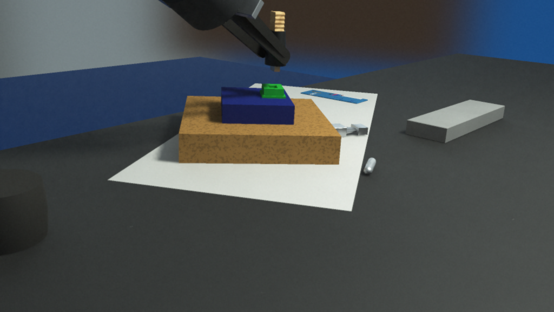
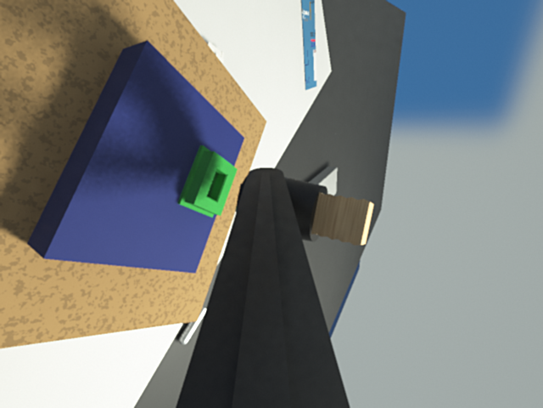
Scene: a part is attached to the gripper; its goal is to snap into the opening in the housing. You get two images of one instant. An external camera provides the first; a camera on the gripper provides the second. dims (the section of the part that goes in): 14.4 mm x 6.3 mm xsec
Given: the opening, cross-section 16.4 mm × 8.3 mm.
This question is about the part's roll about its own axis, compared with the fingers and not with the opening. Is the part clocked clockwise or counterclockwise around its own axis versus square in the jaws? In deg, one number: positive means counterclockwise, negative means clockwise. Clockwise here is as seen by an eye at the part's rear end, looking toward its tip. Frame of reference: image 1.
-29
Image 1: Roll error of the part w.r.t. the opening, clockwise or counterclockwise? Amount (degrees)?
Counterclockwise, 13 degrees
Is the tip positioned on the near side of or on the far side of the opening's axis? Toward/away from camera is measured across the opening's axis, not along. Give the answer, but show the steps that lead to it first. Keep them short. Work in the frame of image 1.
Image 1: tip at [274, 70], opening at [272, 86]
Image 2: tip at [241, 198], opening at [217, 185]
Let g be the gap along the axis, d the offset away from image 1's camera, and s the offset to the right in image 1
s ≈ 1.6 mm
In image 1 it looks 16.9 mm out along the axis: 0.98 g + 0.18 d = 16.9
In image 2 it looks 4.4 mm across the axis (down is positive): -0.93 d + 0.37 s = 4.4
Solving: g = 18.0 mm, d = -4.1 mm
=> Near side
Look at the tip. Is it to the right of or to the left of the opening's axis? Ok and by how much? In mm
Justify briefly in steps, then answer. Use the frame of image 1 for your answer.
Tip at [274, 70], opening at [272, 86]
Gap along the axis ≈ 17.9 mm
Pushed straight in, it lands at [274, 87]
Its miss has a component of 1.5 px right
Scale that way ≈ 0.92 px/mm
Offset = 1.5 / 0.92 = 1.6 mm
=> Right, 1.6 mm
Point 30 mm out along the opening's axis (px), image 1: [274, 58]
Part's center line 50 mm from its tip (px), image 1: [277, 22]
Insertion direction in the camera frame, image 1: [-0.05, 0.95, 0.30]
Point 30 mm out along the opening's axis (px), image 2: [262, 193]
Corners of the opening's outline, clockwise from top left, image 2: [217, 168], [227, 174], [217, 201], [207, 196]
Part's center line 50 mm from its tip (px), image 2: [337, 217]
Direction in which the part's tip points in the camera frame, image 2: [-0.83, -0.18, 0.53]
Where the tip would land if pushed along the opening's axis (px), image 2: [216, 193]
